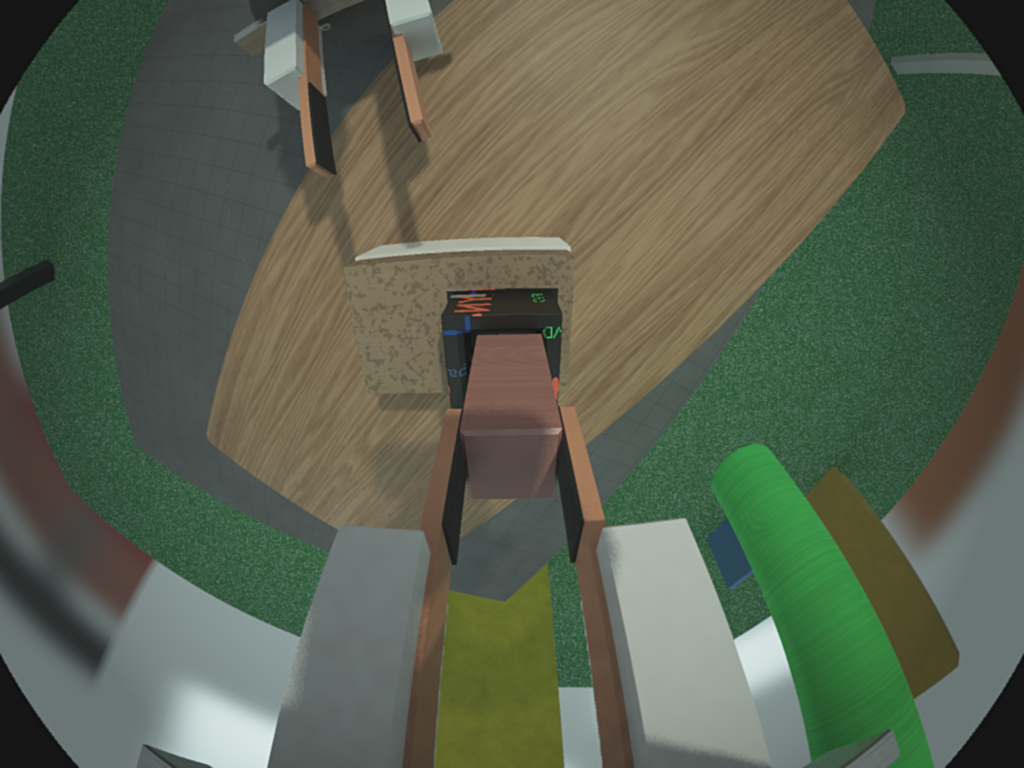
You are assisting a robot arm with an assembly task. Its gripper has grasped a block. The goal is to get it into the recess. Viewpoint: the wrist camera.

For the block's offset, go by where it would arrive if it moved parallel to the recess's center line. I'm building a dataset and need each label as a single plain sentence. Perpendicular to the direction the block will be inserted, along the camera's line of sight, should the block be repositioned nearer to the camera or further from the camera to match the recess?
It should be repositioned further from the camera.
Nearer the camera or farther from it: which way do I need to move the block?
Farther from it.
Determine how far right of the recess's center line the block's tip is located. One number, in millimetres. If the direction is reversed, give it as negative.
2
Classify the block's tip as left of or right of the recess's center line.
right
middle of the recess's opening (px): [503, 368]
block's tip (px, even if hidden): [509, 361]
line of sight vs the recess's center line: 27.4°
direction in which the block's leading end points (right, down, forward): [-0.01, -0.50, 0.87]
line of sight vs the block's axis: 26.3°
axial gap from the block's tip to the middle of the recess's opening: 5 mm
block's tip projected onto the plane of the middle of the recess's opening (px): [509, 356]
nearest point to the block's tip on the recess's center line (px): [502, 374]
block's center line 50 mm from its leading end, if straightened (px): [511, 454]
